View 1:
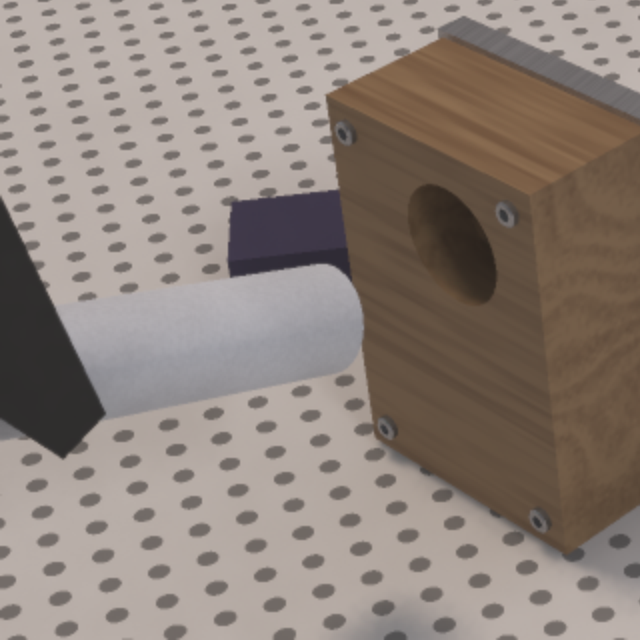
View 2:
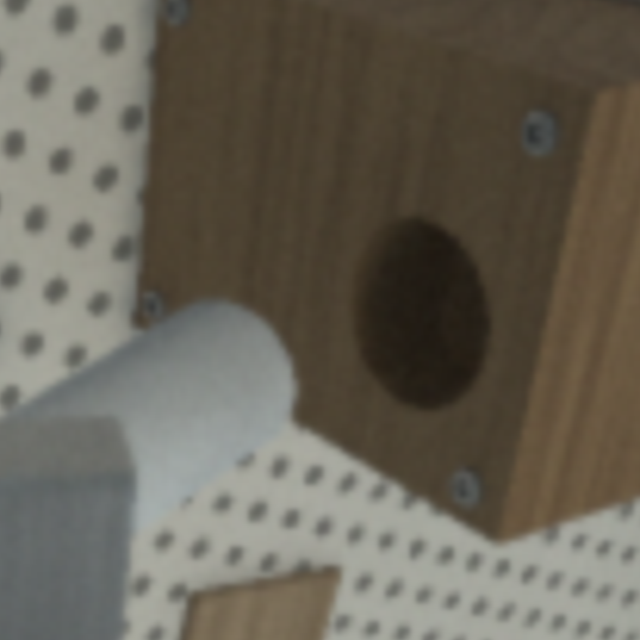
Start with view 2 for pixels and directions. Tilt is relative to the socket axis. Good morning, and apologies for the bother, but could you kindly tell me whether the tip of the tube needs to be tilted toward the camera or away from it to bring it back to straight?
Toward
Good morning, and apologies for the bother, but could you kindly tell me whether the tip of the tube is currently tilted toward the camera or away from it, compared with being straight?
Away
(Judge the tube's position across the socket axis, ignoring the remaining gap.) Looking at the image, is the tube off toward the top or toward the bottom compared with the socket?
It's off toward the bottom of the image.
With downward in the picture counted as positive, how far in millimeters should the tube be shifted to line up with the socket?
-1.0 mm
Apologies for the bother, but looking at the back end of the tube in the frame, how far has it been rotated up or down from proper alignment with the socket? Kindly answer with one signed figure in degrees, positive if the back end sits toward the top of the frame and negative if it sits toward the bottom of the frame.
-11.5°
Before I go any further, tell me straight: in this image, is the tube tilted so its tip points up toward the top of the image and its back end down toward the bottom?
Yes
